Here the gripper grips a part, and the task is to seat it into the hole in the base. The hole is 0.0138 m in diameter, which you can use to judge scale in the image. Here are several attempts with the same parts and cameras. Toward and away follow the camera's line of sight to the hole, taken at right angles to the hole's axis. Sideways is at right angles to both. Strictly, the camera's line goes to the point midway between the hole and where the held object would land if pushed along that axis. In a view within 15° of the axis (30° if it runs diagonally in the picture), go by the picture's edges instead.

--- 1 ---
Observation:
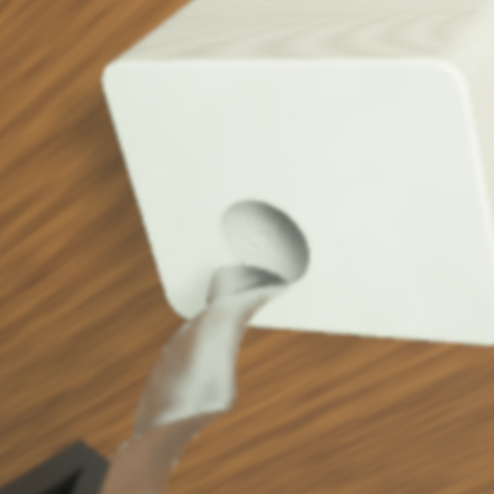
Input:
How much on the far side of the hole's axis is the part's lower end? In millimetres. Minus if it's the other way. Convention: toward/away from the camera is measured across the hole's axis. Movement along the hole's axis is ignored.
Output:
3
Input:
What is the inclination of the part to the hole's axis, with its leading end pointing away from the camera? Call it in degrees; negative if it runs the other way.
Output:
11
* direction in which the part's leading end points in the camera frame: [0.17, -0.42, 0.89]

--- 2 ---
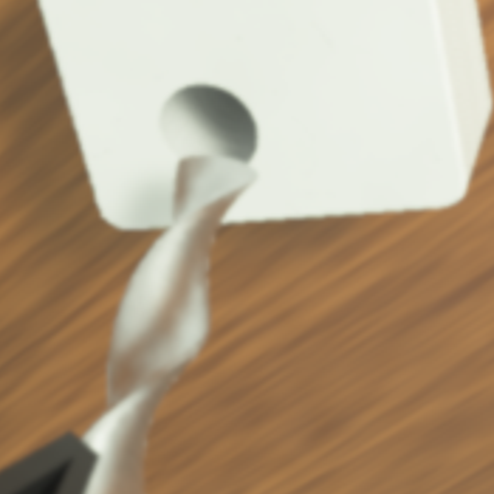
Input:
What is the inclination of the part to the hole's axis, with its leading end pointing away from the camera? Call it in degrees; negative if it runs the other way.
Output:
-15
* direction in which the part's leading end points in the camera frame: [0.15, -0.68, 0.72]

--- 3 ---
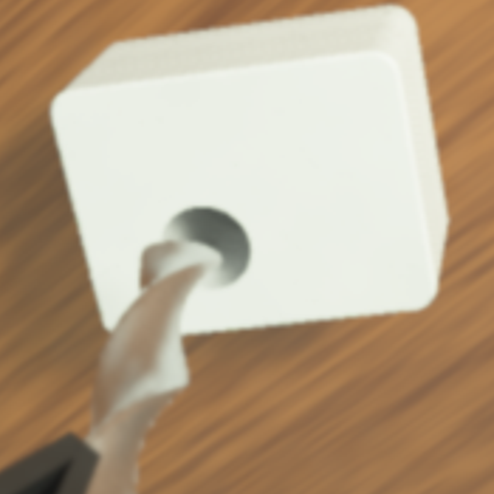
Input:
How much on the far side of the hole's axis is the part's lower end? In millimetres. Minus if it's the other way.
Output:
-9
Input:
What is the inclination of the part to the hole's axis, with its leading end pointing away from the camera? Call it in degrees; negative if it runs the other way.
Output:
-5
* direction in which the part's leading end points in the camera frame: [0.03, -0.45, 0.89]

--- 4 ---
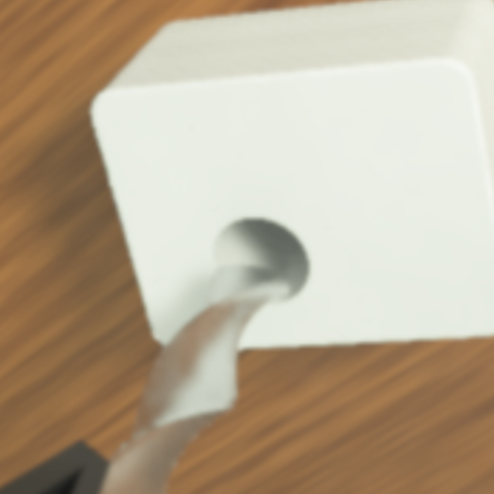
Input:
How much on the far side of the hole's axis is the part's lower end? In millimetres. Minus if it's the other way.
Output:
0
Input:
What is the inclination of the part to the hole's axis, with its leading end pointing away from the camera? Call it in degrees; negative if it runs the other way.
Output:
0
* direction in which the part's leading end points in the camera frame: [0.17, -0.42, 0.89]

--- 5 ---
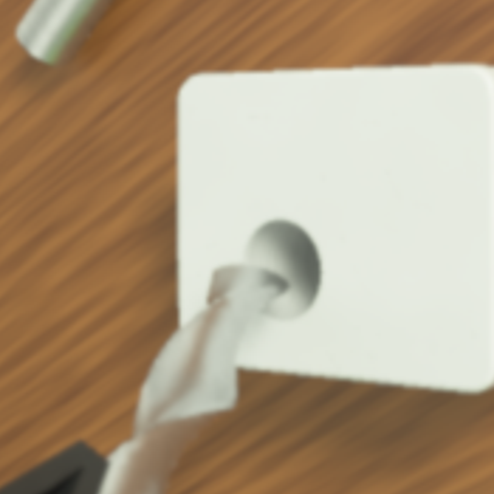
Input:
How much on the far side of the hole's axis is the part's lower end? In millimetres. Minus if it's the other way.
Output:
2
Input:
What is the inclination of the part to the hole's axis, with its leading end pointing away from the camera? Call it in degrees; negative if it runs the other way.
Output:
18
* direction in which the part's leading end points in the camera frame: [0.17, -0.42, 0.89]

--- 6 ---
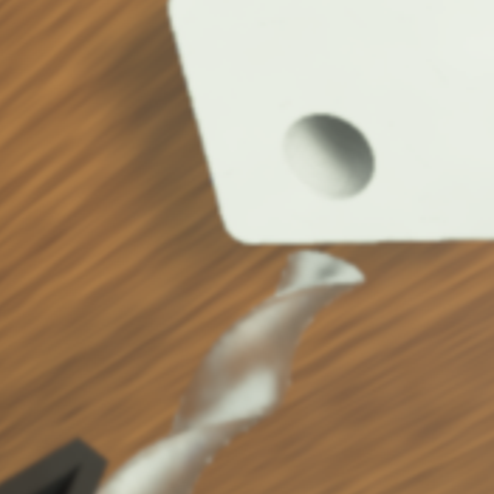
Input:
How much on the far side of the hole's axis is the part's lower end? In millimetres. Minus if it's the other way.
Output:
3
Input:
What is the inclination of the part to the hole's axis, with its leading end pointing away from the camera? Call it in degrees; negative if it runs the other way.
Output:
-5
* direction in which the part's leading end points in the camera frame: [0.36, -0.47, 0.81]

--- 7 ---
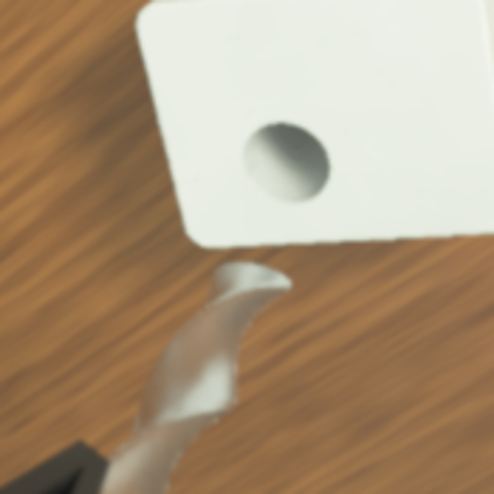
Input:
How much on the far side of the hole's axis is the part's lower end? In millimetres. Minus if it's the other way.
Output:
1
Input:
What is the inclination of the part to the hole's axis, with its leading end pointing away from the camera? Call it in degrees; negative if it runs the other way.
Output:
0
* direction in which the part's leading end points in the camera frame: [0.18, -0.42, 0.89]

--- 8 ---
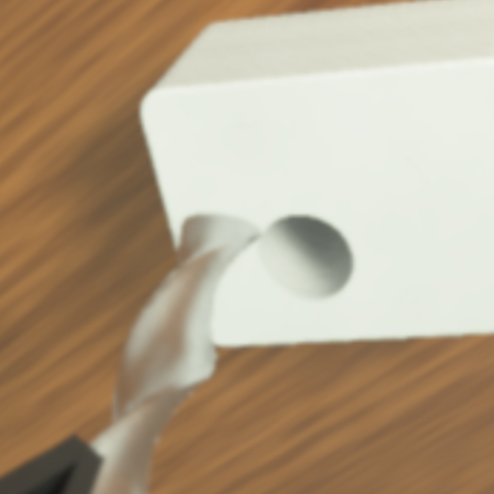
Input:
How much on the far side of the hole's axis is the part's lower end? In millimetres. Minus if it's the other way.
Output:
-4
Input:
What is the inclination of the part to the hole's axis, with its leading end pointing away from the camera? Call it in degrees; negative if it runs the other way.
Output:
-6
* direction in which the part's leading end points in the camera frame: [0.13, -0.54, 0.83]
